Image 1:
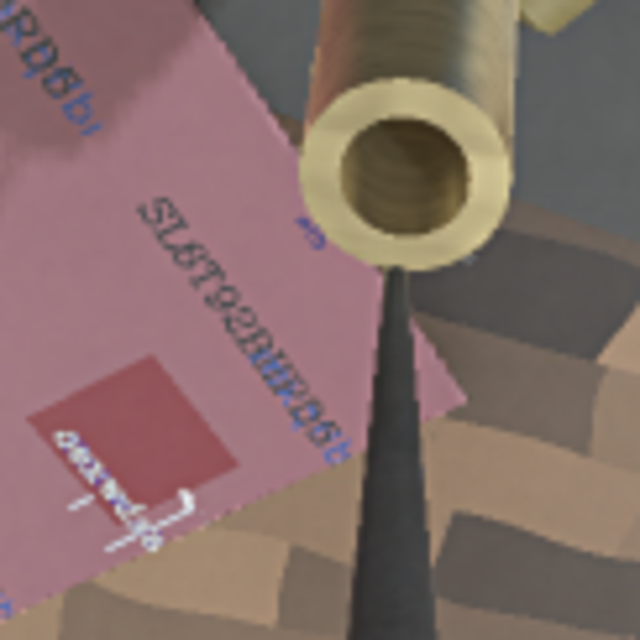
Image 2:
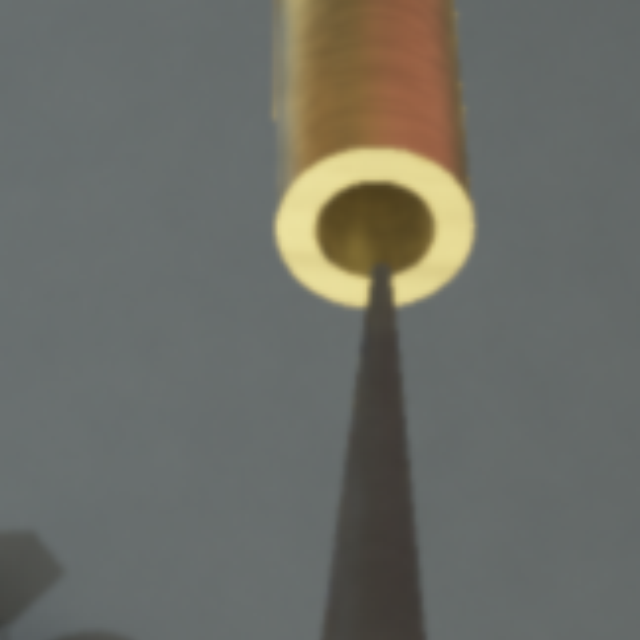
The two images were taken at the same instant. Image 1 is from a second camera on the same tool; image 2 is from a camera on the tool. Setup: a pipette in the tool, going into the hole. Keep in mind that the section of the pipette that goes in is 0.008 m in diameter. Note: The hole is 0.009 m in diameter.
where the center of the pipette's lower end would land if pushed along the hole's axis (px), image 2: (377,202)
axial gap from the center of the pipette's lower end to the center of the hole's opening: 7.8 mm

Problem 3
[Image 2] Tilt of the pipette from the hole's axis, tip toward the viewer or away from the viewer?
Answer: away
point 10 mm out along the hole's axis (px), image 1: (397,260)
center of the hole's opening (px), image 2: (375,230)
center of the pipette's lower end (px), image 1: (396,275)
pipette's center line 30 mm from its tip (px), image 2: (375,537)
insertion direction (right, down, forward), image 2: [-0.05, -0.81, 0.58]
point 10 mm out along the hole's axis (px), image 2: (379,320)
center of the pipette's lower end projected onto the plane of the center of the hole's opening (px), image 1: (402,210)
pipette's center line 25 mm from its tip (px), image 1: (392,546)
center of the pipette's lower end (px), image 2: (381,273)
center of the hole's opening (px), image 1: (405,177)

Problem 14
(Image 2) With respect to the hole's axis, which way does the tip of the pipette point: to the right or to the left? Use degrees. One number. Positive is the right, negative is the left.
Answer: +2

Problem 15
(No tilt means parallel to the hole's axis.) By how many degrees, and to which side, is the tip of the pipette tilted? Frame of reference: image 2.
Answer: 2° to the right

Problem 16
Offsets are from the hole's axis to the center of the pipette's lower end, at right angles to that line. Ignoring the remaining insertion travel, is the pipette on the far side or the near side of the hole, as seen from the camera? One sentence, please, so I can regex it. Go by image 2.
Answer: It is on the near side.

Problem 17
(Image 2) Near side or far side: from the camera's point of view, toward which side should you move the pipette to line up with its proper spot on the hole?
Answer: Far side

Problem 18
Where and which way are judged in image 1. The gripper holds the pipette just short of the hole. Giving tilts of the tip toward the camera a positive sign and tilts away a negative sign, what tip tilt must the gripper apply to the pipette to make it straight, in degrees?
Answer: -7°

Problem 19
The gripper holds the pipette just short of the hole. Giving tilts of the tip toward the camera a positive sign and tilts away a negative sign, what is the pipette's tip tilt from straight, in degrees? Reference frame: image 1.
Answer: +7°
